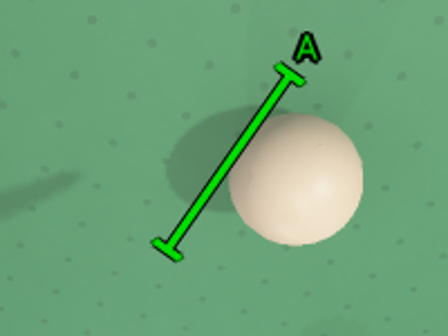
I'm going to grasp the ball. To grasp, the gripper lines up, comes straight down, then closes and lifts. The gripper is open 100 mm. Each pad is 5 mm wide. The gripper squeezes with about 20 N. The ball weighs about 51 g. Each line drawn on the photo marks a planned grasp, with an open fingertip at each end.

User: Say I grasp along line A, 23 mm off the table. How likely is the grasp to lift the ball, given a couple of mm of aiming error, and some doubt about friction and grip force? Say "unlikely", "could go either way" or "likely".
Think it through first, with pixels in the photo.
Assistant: Open fingertips: [167, 249] and [290, 74]
Way in: clear.
The fingers overlap it by 14 mm from their tips.
They only catch its edge, so the first finger pushes it aside.
Answer: unlikely
